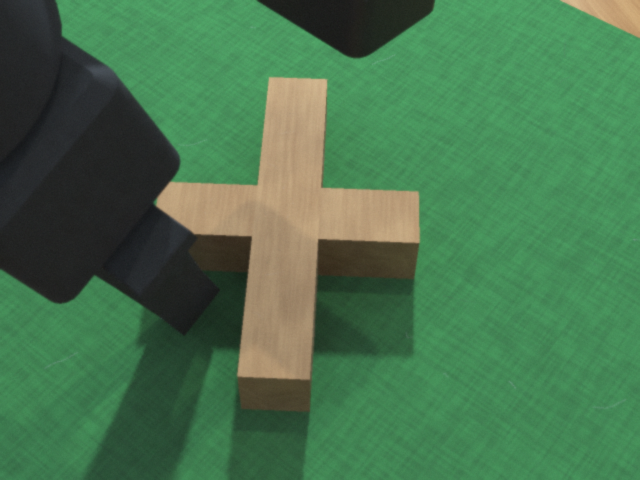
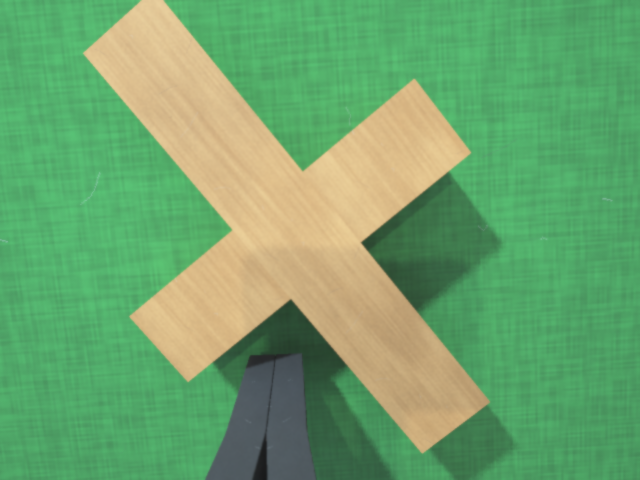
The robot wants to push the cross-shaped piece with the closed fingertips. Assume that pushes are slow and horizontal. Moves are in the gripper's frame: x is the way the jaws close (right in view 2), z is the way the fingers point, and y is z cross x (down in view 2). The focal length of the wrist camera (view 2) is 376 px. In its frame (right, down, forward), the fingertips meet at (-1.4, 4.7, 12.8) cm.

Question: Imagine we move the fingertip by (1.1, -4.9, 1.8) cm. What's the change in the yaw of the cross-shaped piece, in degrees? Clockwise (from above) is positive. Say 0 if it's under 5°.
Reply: 0

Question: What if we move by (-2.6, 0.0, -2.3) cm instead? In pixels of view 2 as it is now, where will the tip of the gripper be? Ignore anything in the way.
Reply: (180, 447)
